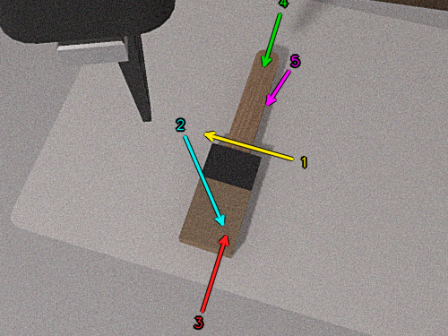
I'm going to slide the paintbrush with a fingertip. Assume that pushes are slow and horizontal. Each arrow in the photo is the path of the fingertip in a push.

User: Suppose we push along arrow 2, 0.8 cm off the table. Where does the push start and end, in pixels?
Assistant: From [185, 136] to [222, 223]

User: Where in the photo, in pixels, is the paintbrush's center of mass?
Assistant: [235, 156]

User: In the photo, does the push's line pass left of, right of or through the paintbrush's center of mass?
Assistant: Left of it

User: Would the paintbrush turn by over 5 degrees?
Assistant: Yes.
